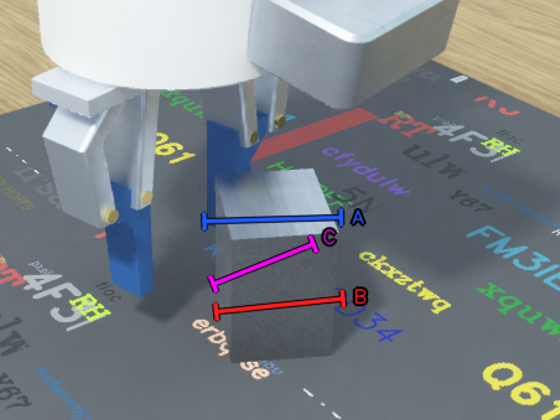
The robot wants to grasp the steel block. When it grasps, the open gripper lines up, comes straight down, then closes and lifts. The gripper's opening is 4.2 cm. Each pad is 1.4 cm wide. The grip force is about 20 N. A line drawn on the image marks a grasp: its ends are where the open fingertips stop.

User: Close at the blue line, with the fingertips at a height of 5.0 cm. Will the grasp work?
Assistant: No.
